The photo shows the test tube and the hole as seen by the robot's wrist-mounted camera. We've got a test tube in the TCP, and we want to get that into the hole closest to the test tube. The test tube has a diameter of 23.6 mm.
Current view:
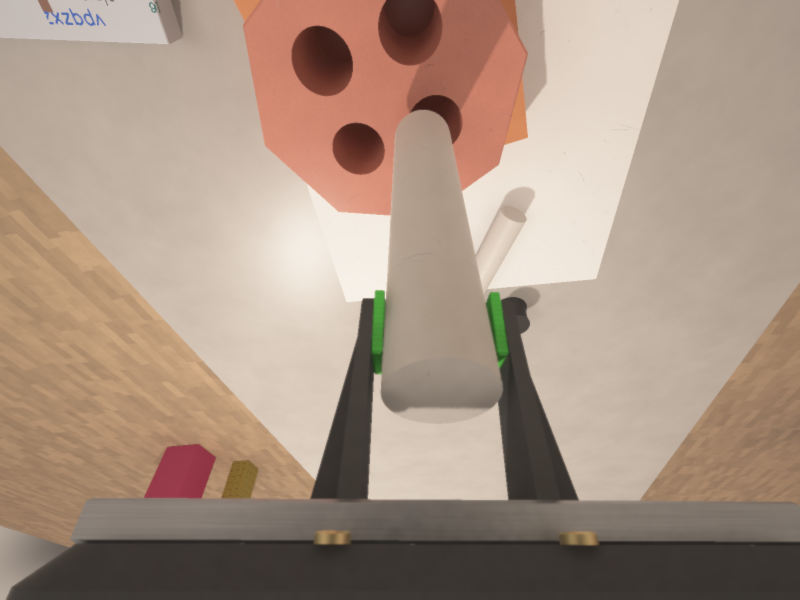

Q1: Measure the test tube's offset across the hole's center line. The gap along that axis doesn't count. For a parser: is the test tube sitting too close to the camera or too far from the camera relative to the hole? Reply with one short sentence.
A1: It is too far from the camera.
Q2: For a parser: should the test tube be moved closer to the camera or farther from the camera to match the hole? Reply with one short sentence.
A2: It should be moved closer to the camera.
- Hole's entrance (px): (435, 124)
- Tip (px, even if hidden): (422, 138)
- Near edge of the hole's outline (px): (432, 95)
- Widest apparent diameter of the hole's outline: 58 px
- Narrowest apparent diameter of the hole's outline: 54 px
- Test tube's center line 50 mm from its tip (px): (426, 197)
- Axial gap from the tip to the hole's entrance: 11.1 mm
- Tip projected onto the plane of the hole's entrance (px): (421, 128)
